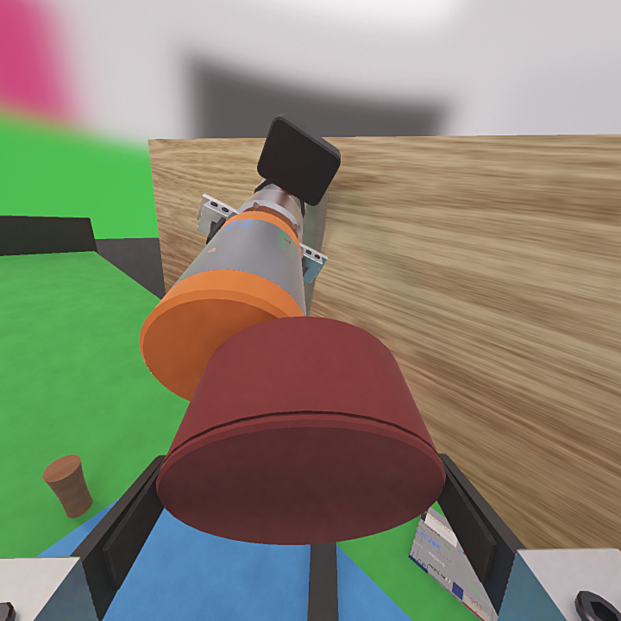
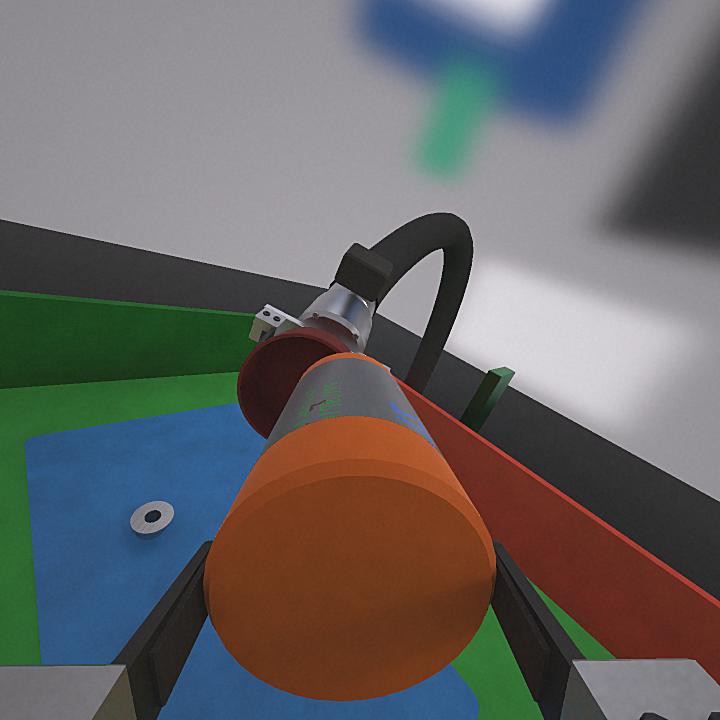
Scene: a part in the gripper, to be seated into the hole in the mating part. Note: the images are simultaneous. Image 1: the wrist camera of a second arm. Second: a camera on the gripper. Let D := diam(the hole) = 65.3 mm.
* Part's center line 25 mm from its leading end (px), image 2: (348, 423)
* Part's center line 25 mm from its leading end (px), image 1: (240, 321)
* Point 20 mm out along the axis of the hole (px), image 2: (290, 407)
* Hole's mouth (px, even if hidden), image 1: (303, 394)
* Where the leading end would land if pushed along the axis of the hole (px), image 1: (223, 376)
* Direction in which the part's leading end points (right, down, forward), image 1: [0.07, 0.57, -0.82]
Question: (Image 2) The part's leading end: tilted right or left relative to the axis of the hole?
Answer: Left
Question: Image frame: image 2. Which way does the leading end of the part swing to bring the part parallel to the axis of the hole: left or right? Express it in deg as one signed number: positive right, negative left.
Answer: 2
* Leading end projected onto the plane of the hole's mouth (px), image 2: (347, 400)
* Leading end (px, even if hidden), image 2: (347, 403)
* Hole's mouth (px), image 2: (298, 393)
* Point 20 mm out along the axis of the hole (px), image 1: (302, 355)
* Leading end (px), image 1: (227, 364)
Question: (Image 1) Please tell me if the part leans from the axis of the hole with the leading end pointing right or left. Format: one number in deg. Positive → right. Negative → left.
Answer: 2
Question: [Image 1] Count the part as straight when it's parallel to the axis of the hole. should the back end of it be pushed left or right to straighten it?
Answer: right
